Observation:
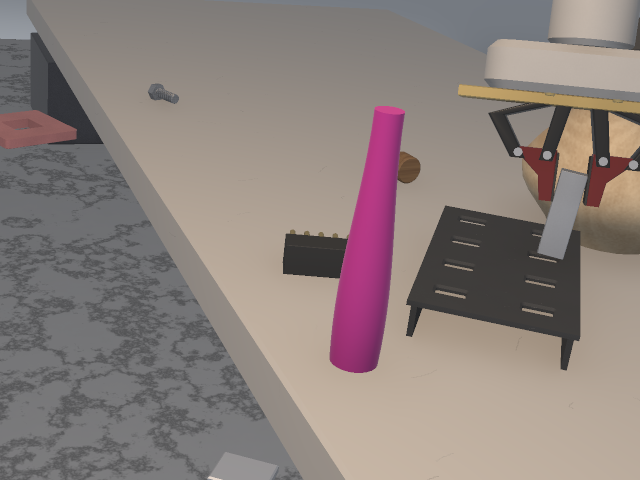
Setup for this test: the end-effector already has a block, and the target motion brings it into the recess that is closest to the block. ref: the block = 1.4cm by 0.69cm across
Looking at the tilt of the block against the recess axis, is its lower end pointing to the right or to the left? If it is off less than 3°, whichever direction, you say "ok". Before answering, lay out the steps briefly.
Lower end at (550, 254)
30 mm back along its center line: (565, 202)
If it were straight, that would be at (561, 203)
The difference has a component of 3.9 px to the right
At about 1.93 px/mm, that's 3.9 / 1.93 = 2.0 mm
Its upper end leans asin(2.0 / 30) = 4° that way, so its lower end points to the left
So: left

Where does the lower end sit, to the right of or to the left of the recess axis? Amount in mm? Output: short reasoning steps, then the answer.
Lower end at (550, 254), recess at (543, 256)
Gap along the axis ≈ 1.7 mm
Pushed straight in, it lands at (549, 257)
Its miss has a component of 6.2 px to the right
Scale that way ≈ 1.89 px/mm
Offset = 6.2 / 1.89 = 3.3 mm
So: 3.3 mm right

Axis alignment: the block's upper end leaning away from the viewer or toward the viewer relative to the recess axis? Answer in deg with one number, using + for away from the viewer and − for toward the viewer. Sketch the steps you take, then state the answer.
If it were straight, the block would be seen about 69° from end-on
It's seen about 74° from end-on
Its upper end leans 74 - 69 = 5° away from the viewer, so its lower end points toward the viewer
So: 5
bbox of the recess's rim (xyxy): [529, 251, 557, 261]
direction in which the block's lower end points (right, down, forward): [-0.20, 0.93, 0.31]
